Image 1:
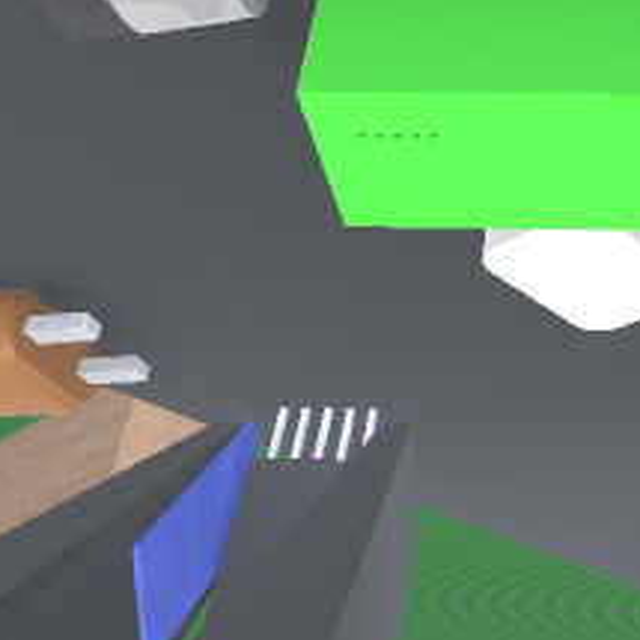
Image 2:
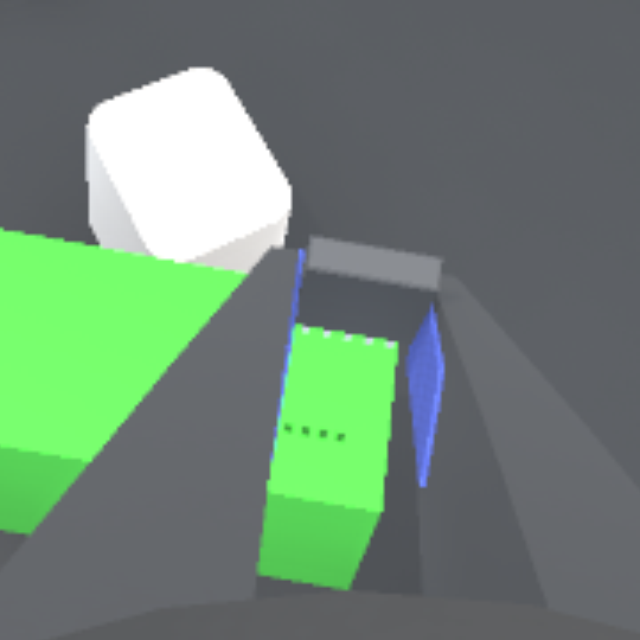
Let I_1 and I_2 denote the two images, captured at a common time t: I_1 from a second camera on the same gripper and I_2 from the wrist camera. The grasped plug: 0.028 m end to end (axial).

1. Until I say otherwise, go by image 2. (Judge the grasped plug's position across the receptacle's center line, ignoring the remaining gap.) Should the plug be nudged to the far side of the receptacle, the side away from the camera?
Yes
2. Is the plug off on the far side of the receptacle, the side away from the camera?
No
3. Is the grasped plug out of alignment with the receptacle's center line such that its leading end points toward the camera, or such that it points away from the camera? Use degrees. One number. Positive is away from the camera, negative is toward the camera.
10
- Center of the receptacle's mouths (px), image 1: (397,136)
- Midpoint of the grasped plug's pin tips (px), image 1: (329,410)
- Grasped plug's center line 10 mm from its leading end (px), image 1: (311,488)
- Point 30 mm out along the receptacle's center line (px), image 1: (366,325)
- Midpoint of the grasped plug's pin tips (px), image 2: (347,337)
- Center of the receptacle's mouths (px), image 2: (305,430)
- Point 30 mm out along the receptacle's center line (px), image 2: (331,338)
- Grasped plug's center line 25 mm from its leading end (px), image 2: (371,270)
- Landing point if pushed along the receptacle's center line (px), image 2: (305,478)
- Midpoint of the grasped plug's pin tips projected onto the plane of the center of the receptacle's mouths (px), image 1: (382,105)
